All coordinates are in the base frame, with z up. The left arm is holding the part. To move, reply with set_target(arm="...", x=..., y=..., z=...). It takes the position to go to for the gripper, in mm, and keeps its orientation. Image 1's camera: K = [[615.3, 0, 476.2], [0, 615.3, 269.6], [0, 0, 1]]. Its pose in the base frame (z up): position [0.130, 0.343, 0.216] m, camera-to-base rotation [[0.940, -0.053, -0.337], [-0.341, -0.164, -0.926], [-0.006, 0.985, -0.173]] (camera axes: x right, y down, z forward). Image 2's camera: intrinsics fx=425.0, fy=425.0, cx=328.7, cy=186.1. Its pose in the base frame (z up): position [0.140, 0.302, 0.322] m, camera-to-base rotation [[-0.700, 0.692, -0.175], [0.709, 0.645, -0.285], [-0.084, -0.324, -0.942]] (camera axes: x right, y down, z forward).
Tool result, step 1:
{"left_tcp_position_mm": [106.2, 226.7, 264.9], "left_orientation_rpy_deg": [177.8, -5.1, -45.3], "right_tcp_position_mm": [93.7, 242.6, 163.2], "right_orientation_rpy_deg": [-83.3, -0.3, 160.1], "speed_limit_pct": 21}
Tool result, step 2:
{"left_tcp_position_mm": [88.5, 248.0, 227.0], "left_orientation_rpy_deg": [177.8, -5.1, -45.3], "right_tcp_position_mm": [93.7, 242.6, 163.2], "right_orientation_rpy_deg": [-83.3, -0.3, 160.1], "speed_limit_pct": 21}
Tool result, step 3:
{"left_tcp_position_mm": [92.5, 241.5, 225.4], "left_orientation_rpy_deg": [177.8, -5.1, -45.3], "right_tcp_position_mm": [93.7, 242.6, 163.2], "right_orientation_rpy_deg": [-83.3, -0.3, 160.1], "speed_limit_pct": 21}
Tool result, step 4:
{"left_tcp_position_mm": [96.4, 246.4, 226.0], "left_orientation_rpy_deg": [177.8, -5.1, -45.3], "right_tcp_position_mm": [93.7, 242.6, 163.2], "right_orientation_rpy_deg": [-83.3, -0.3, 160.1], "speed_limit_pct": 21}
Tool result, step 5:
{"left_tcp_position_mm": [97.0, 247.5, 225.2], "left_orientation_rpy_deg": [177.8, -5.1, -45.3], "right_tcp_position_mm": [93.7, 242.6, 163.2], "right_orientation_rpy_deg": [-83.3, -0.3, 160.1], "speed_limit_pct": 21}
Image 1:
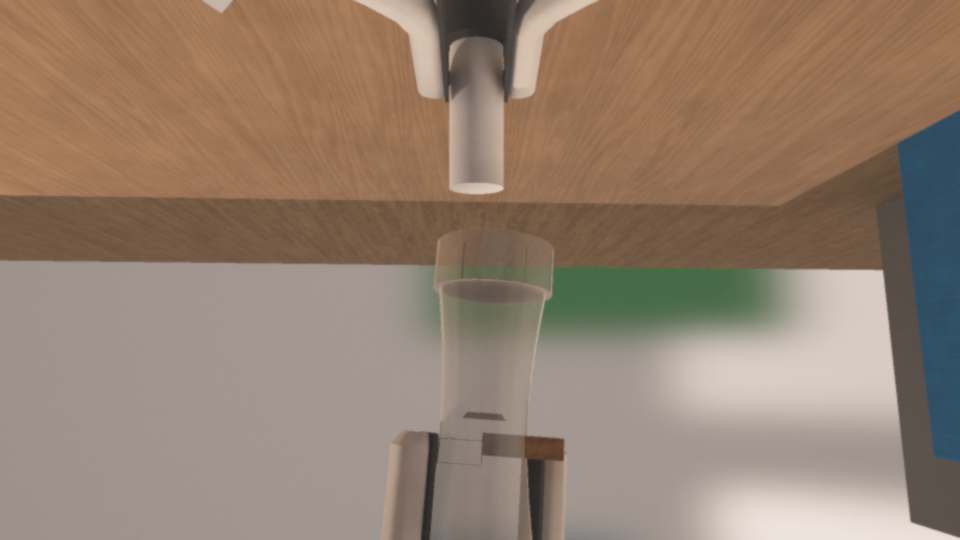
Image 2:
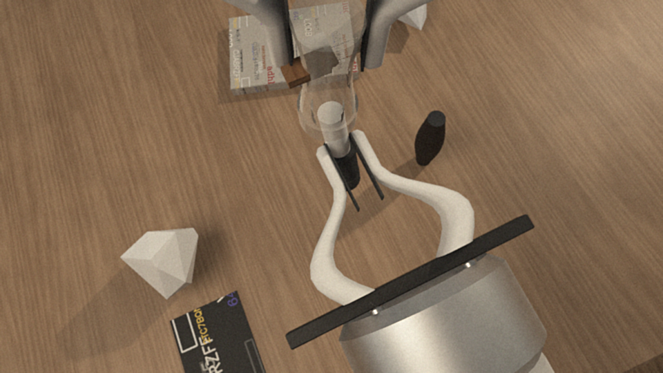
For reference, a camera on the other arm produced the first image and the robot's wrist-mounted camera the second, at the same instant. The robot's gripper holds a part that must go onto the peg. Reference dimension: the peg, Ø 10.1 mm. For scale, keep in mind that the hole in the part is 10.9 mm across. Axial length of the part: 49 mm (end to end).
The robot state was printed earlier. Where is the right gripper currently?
[93.7, 242.6, 163.2]
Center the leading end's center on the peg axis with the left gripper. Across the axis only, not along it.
set_target(arm="left", x=91.2, y=241.0, z=224.4)
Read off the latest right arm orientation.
[-83.3, -0.3, 160.1]
